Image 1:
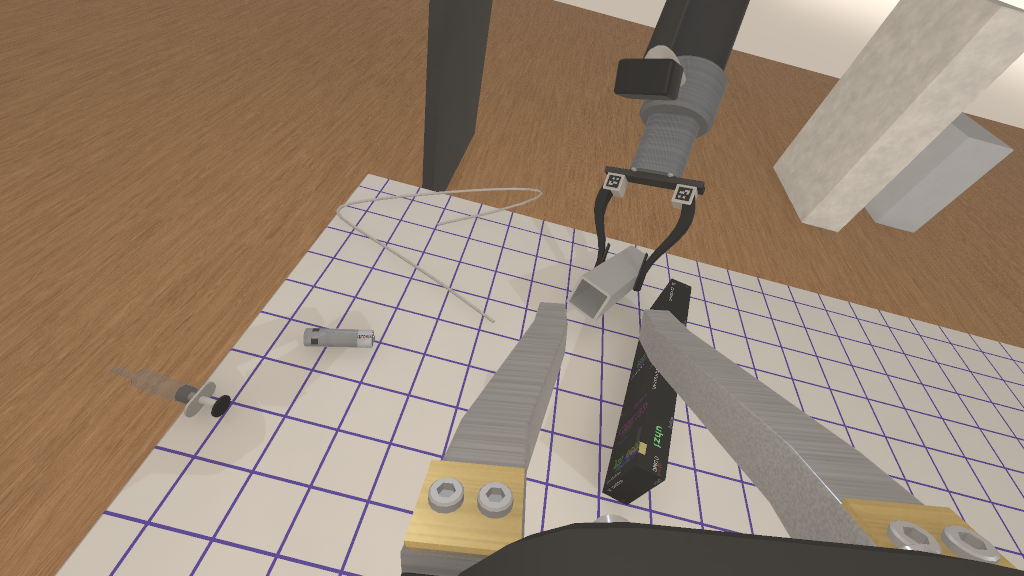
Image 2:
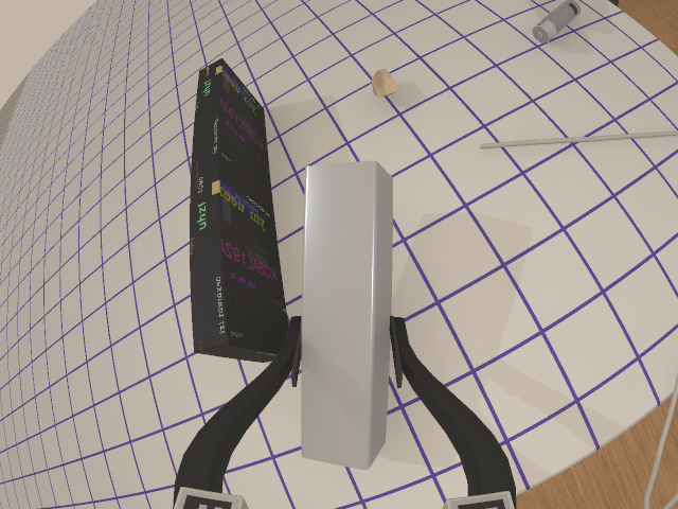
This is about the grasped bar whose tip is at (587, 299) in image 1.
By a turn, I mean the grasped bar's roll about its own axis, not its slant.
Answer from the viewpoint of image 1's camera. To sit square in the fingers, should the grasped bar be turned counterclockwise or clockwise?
counterclockwise
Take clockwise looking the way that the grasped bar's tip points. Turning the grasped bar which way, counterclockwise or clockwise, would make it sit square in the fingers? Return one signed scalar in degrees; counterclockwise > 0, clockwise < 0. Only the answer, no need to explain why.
-19
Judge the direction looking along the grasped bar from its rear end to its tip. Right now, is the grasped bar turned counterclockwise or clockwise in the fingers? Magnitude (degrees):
counterclockwise, 19°
